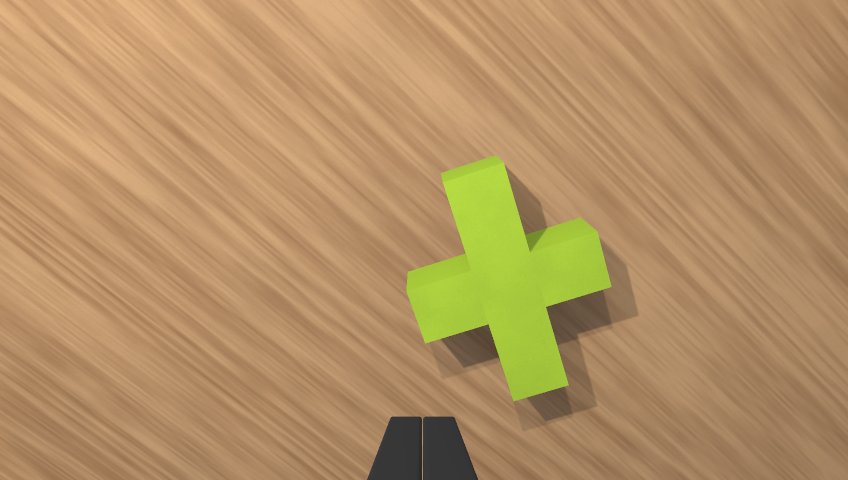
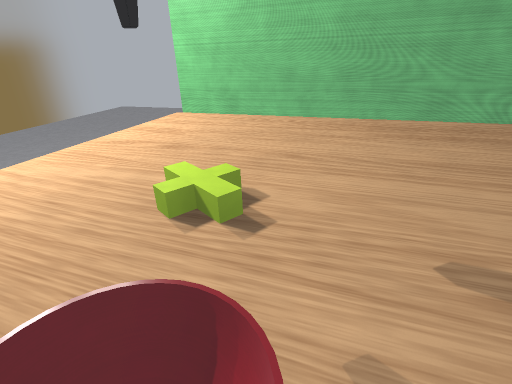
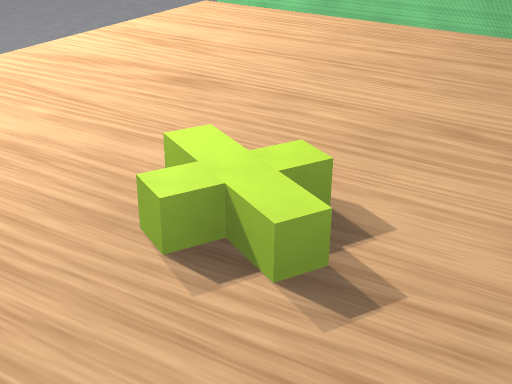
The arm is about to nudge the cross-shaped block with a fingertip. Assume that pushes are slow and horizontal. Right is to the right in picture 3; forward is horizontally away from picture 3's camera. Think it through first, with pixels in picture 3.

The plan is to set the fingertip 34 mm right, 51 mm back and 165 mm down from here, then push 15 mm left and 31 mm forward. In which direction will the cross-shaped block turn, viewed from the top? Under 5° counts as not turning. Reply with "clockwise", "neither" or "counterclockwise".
Center of mass: (237, 192)
Path: (214, 253) to (187, 219)
Looking along the push, its line passes 26 mm left of the center of mass.
Pushing on the left turns it clockwise.
Answer: clockwise
